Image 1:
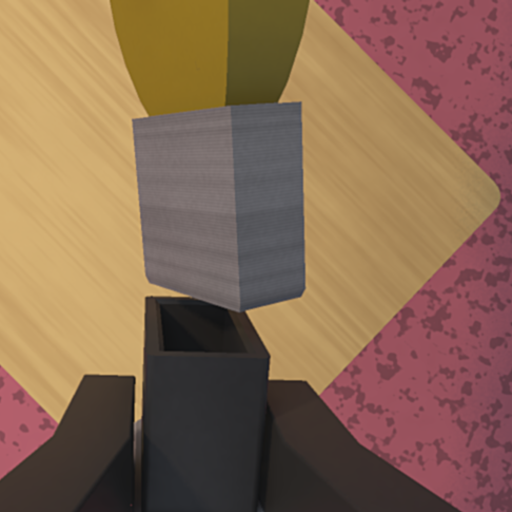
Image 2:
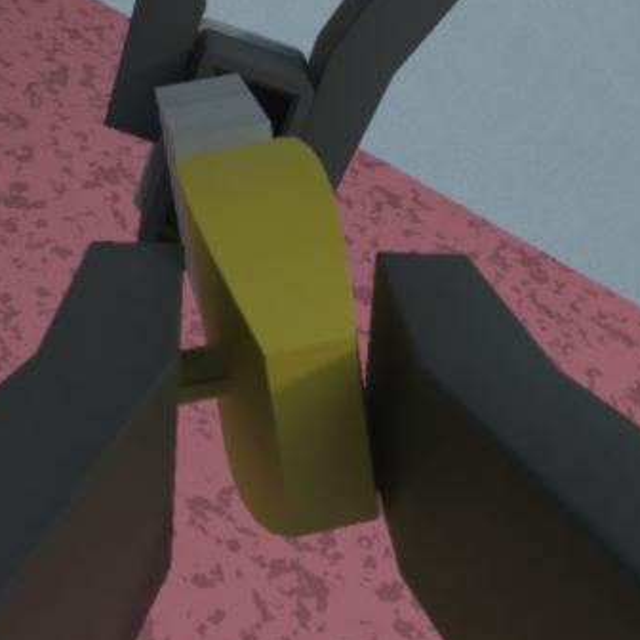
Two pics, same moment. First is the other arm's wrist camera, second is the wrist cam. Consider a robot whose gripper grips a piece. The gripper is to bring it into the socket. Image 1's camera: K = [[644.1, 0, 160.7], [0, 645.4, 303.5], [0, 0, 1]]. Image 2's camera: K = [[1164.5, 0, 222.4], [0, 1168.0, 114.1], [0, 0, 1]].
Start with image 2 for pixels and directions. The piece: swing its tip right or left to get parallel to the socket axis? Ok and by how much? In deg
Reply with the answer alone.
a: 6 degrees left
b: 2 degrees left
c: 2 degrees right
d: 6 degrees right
d
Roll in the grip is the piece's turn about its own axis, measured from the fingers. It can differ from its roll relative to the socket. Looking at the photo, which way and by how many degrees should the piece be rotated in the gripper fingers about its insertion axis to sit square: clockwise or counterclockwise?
clockwise, 11°
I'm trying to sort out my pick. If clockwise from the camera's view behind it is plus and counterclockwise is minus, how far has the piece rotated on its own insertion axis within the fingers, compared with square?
-11°
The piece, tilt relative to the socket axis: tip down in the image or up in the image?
up
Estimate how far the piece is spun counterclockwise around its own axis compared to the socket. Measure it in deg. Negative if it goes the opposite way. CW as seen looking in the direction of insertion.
28
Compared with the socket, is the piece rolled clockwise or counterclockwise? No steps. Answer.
counterclockwise
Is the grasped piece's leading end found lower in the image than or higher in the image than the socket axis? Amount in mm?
2 mm higher
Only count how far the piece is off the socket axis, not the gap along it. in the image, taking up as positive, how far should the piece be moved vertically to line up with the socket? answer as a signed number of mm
-2 mm
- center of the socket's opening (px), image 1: (199, 322)
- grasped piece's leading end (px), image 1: (219, 289)
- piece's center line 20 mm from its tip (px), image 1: (211, 165)
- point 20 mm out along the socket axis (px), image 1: (205, 202)
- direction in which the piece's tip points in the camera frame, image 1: [0.08, 0.96, 0.25]
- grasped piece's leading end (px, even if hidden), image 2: (210, 169)
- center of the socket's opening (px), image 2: (224, 172)
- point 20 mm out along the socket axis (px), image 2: (228, 210)
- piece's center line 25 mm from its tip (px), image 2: (234, 227)
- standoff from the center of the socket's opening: 6 mm
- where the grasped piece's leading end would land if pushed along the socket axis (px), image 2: (209, 159)
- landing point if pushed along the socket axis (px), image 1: (216, 325)
